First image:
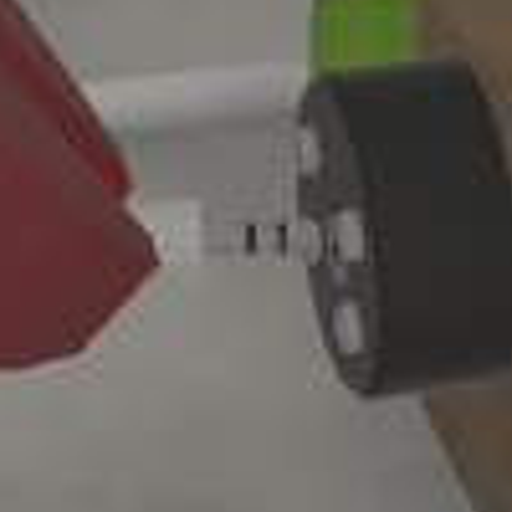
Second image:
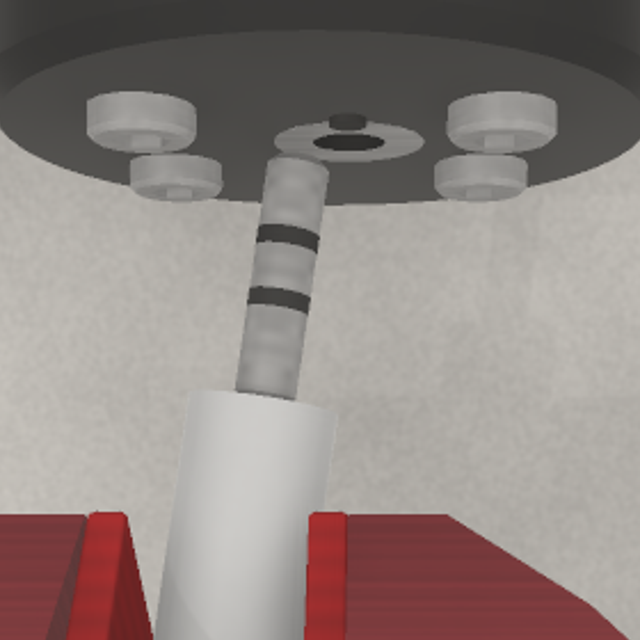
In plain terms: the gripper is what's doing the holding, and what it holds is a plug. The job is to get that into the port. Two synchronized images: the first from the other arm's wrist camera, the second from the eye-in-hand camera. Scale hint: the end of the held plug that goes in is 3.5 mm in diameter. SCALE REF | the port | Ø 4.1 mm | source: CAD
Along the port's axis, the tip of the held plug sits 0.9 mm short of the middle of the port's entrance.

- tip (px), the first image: (322, 237)
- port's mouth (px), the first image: (336, 248)
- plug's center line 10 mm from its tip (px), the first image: (234, 238)
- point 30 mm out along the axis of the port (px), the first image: (72, 286)
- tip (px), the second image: (299, 159)
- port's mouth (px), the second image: (349, 142)
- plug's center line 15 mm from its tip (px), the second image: (261, 421)
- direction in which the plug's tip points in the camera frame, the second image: [0.15, -0.99, -0.01]
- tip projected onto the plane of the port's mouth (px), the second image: (299, 142)
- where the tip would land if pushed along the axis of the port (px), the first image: (330, 235)

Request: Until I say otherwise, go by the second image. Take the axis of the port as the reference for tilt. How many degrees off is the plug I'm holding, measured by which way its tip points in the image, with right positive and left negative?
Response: 8°

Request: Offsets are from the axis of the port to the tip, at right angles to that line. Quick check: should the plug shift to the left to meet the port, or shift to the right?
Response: It should shift to the right.

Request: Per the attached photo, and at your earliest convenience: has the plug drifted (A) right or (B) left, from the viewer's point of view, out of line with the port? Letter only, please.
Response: B

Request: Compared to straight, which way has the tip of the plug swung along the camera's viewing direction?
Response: Away from the camera

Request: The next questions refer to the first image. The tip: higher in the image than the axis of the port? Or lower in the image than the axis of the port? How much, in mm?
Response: higher, 2 mm

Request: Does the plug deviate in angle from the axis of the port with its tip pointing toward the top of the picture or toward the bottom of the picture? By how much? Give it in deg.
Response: down, 7°
